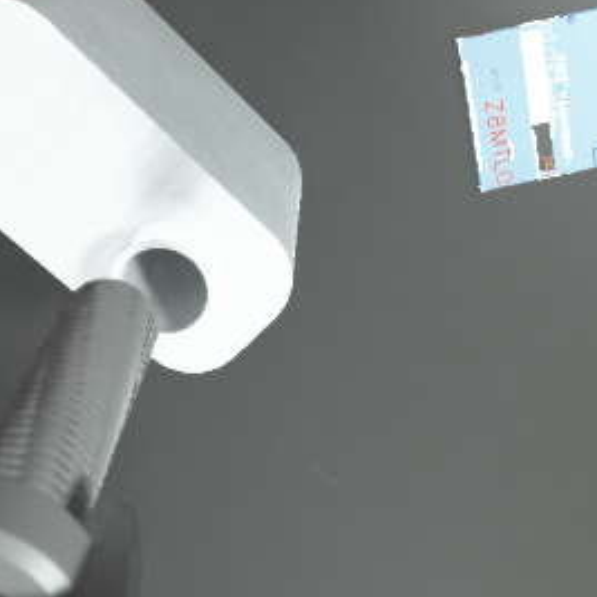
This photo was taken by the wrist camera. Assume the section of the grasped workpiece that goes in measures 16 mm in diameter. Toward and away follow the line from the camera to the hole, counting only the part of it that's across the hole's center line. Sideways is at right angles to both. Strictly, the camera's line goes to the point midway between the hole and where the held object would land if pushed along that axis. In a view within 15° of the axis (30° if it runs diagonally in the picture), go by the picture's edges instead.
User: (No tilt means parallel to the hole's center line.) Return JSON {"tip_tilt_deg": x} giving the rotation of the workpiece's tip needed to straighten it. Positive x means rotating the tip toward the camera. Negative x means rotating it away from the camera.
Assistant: {"tip_tilt_deg": 2}
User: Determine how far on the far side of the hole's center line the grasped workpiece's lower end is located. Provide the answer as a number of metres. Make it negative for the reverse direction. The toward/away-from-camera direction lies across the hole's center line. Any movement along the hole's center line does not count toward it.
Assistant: -0.0024
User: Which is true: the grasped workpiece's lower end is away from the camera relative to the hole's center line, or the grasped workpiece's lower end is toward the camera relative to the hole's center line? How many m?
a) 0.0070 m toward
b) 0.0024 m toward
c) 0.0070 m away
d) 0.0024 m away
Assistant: b
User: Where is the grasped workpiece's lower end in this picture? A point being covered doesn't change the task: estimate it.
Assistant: (111, 322)
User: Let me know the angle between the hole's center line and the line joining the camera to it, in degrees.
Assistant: 23
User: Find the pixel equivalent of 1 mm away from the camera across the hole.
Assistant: 5.0
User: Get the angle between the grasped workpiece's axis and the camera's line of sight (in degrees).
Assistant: 24
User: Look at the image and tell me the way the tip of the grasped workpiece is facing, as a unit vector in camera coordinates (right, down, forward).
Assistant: [-0.02, -0.50, 0.87]
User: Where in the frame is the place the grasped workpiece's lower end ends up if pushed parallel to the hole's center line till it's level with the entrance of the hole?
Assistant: (135, 266)
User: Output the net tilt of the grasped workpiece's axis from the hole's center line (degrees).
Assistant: 2
